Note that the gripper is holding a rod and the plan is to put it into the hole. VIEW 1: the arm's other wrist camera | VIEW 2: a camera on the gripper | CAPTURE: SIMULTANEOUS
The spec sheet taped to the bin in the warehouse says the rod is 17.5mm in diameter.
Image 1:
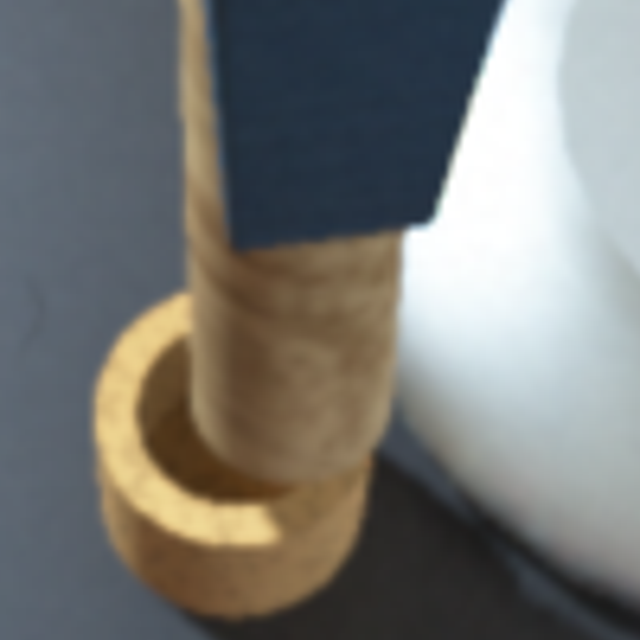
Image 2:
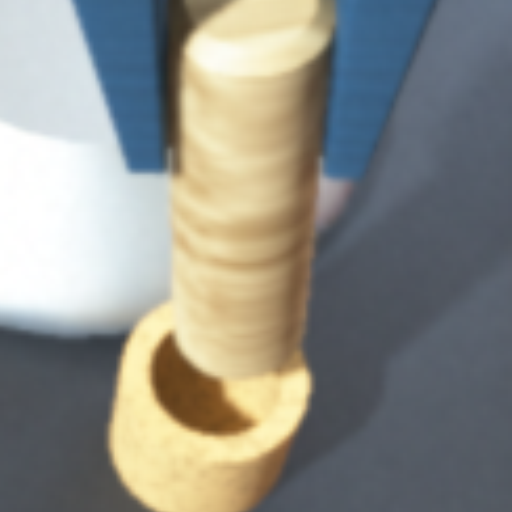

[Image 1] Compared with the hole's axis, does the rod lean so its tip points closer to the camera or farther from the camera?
Closer

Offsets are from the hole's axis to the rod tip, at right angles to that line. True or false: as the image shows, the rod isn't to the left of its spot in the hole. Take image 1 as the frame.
True

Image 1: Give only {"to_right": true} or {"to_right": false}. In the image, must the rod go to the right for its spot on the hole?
{"to_right": false}
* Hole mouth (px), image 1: (236, 412)
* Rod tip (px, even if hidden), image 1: (291, 407)
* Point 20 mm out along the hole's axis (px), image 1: (240, 318)
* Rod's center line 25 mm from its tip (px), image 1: (296, 251)
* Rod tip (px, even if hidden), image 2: (238, 329)
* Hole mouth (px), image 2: (215, 375)
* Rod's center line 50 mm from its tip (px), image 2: (247, 101)
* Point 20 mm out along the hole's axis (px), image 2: (236, 300)
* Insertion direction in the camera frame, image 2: [-0.10, 0.54, 0.84]
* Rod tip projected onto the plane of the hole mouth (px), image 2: (233, 348)
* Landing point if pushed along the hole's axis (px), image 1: (288, 429)

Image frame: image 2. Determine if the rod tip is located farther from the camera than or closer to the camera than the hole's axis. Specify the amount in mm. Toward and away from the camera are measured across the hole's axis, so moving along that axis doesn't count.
Farther, 4.8 mm

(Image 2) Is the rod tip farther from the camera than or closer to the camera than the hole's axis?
Farther

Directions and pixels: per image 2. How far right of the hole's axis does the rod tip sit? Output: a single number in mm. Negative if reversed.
+1.3

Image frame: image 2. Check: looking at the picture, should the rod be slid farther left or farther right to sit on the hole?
Farther left
